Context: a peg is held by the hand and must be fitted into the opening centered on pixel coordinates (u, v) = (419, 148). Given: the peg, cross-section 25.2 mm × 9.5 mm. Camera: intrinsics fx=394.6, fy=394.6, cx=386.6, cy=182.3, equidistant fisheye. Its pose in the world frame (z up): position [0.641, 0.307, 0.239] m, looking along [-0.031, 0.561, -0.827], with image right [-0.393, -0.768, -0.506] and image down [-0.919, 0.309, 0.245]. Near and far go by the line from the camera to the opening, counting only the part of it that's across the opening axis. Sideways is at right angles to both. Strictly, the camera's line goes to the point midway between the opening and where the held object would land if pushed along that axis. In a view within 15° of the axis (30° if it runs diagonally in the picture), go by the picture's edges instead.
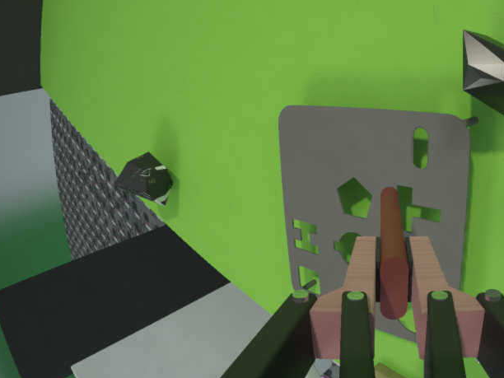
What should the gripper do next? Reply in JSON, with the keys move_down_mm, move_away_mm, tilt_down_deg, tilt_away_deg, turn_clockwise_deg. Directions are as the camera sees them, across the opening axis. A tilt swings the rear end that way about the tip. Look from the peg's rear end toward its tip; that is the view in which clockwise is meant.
{"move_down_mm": -23.1, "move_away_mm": -11.7, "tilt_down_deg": -14, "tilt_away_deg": 28, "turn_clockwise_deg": 0}
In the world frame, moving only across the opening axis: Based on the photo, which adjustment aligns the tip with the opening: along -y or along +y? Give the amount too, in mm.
10.0 mm -y
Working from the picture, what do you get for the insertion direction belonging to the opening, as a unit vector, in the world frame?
[0.00, 0.00, -1.00]
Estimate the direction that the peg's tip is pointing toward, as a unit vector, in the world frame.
[0.22, 0.47, -0.85]
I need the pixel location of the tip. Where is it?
(389, 209)
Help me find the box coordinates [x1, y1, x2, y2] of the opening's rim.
[412, 128, 427, 169]
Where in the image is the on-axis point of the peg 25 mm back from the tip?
(390, 226)
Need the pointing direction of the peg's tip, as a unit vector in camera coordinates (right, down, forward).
[-0.01, -0.26, 0.96]
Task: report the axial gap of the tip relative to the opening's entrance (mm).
40.4
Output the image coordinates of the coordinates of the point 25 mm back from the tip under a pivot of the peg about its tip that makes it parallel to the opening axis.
(363, 224)
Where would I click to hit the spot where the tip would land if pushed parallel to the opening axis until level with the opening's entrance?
(421, 189)
